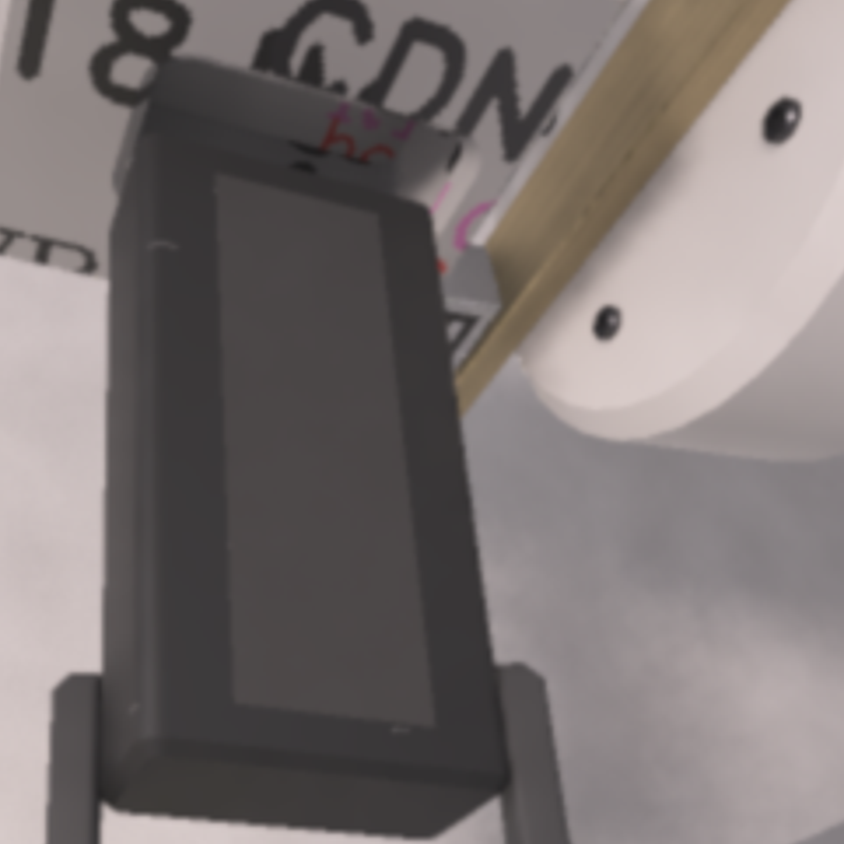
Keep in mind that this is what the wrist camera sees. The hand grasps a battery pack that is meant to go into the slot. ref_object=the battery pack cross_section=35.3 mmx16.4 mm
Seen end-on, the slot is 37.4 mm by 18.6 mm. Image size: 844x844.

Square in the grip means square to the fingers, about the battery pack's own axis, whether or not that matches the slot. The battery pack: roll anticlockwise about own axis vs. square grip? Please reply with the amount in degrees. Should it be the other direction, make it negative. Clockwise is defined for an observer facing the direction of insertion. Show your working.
Across its tip, its midline runs from (132, 184) to (397, 250)
Square in the fingers, that would run from (127, 222) to (411, 214)
So it's rolled about 19° clockwise
=> -19

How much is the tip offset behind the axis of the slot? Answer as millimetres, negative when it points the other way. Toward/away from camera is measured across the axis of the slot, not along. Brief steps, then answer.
Tip at (269, 218), slot at (295, 174)
Gap along the axis ≈ 6.1 mm
Pushed straight in, it lands at (267, 181)
Its miss has a component of 3.5 px away from the viewer
Scale that way ≈ 7.07 px/mm
Offset = 3.5 / 7.07 = 0.5 mm
=> 0.5

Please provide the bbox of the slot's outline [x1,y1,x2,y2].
[121, 61, 476, 268]

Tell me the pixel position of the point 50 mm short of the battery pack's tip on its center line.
(291, 590)

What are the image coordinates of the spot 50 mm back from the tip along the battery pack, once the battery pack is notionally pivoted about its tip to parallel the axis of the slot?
(290, 590)
